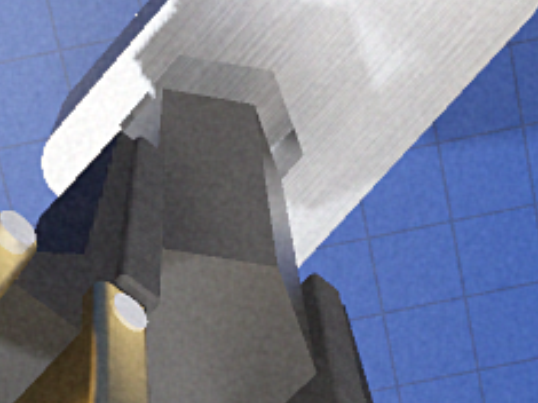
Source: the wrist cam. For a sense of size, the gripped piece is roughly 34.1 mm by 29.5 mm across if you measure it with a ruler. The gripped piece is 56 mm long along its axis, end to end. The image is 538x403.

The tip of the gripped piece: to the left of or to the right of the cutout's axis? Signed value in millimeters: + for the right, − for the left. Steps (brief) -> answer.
Tip at [193, 169], cutout at [211, 139]
Gap along the axis ≈ 9.5 mm
Pushed straight in, it lands at [194, 149]
Its miss has a component of 17.4 px to the left
Scale that way ≈ 5.13 px/mm
Offset = 17.4 / 5.13 = 3.4 mm
Answer: -3.4
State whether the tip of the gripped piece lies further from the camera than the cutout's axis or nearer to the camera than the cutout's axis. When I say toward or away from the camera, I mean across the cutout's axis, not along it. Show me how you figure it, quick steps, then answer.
Tip at [193, 169], cutout at [211, 139]
Gap along the axis ≈ 9.5 mm
Pushed straight in, it lands at [194, 149]
Its miss has a component of 10.1 px further from the camera
Scale that way ≈ 4.84 px/mm
Offset = 10.1 / 4.84 = 2.1 mm
Answer: further
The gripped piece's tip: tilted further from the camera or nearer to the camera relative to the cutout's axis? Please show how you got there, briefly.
If it were straight, the gripped piece would be seen about 23° from end-on
It's seen about 26° from end-on
Its back end leans 26 - 23 = 3° further from the camera, so its tip points nearer to the camera
Answer: nearer
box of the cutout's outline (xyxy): [122, 56, 300, 219]
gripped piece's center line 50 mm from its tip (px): [193, 329]
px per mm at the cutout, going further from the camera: 4.8
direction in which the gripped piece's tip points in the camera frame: [-0.04, -0.25, 0.97]
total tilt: 3 degrees
